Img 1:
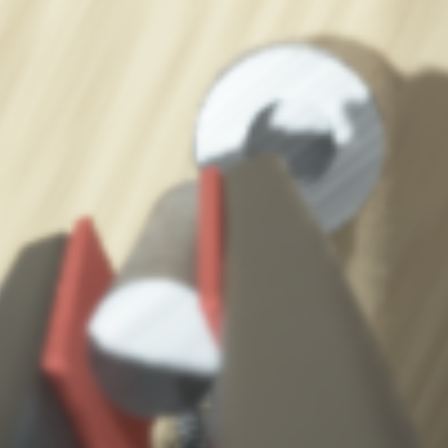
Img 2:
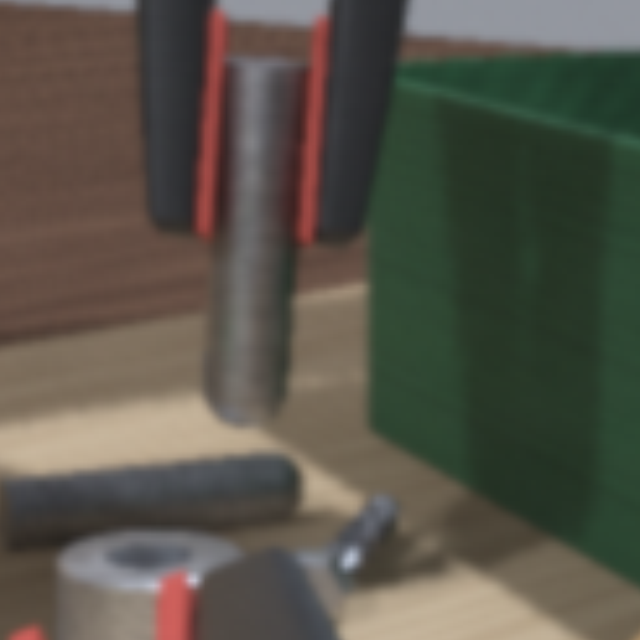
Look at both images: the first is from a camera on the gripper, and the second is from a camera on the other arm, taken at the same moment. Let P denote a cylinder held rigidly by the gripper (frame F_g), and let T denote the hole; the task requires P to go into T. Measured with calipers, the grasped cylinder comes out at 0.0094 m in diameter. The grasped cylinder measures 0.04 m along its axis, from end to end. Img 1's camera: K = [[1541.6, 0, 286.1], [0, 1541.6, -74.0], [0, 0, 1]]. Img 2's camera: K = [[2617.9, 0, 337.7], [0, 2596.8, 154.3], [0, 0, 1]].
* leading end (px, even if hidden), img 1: (201, 219)
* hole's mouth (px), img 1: (290, 144)
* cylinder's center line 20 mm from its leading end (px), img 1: (182, 274)
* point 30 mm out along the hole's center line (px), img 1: (305, 188)
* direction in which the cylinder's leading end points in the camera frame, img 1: [0.02, -0.03, 1.00]
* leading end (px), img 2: (242, 427)
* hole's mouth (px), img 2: (149, 556)
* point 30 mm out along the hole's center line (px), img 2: (144, 284)
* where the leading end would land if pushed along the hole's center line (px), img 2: (244, 551)
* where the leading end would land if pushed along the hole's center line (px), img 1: (204, 196)
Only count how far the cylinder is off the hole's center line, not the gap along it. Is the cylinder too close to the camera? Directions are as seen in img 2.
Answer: No.
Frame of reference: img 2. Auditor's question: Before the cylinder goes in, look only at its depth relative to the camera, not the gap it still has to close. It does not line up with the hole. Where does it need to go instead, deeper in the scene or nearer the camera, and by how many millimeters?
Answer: Nearer the camera, 1.1 mm
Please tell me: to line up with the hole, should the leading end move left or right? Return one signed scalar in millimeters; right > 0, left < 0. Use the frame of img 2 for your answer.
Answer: -10.2
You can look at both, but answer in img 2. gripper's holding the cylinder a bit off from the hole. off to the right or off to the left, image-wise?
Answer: to the right
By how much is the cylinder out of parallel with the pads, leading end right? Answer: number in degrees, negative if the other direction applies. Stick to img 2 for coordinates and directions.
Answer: 0
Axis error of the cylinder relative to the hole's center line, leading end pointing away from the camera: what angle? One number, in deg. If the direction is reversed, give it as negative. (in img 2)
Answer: -1
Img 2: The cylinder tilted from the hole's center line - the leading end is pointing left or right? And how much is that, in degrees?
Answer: left, 4 degrees
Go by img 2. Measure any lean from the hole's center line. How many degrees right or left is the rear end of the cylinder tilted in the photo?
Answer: 4° right.
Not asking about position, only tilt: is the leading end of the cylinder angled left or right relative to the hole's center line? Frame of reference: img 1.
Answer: right
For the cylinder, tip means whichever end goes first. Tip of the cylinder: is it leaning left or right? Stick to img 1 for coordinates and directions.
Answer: Right.
